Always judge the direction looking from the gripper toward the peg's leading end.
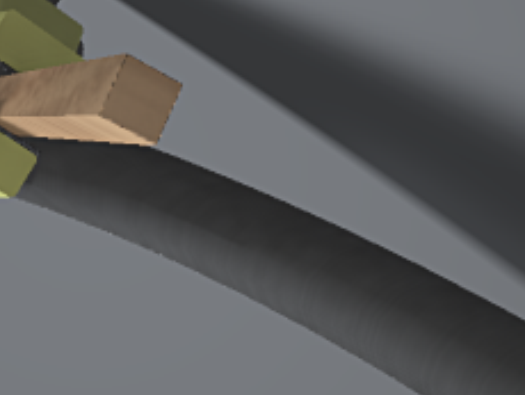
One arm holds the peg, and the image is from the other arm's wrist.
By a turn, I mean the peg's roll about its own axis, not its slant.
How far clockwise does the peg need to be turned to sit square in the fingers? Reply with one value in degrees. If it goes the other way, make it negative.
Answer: -7
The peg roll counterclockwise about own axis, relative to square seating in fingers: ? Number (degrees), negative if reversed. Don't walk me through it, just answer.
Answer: -7
